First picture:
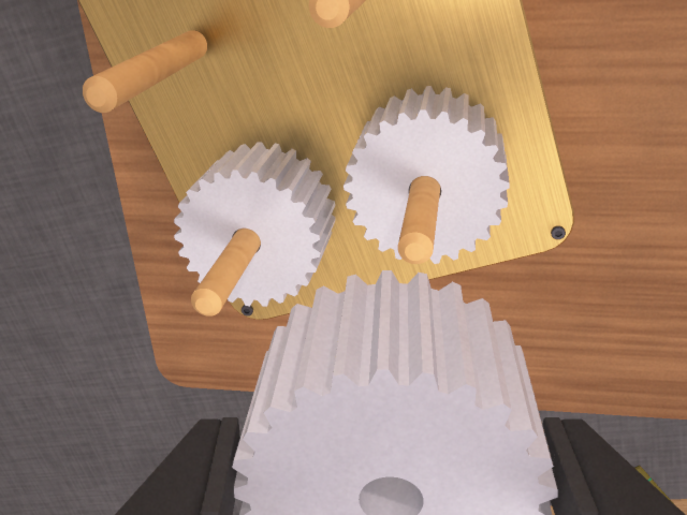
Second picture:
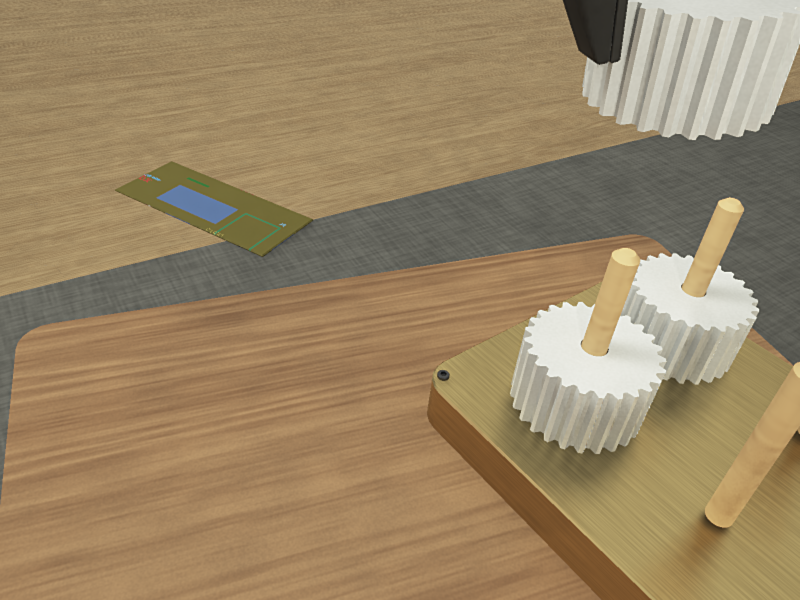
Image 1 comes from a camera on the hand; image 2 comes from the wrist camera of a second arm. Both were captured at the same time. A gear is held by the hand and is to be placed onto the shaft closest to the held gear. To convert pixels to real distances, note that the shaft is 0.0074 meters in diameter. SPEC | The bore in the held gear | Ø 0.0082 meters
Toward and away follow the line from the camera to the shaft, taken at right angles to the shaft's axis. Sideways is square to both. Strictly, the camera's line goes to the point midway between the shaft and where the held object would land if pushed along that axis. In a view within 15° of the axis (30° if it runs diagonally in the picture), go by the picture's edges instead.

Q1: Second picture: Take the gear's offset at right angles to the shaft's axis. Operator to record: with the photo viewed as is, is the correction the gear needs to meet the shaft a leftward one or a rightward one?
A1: Rightward
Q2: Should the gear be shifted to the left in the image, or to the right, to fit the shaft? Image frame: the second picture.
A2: It should be shifted to the right.
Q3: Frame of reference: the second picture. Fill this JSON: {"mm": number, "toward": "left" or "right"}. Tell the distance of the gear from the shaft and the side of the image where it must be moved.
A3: {"mm": 1.7, "toward": "right"}
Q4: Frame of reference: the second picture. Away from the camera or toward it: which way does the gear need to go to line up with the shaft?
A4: toward
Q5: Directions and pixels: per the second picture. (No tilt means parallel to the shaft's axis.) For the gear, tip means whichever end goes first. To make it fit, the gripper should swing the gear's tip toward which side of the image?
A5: Left
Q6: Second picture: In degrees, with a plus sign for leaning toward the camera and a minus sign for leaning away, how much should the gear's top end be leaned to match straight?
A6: -3.4°
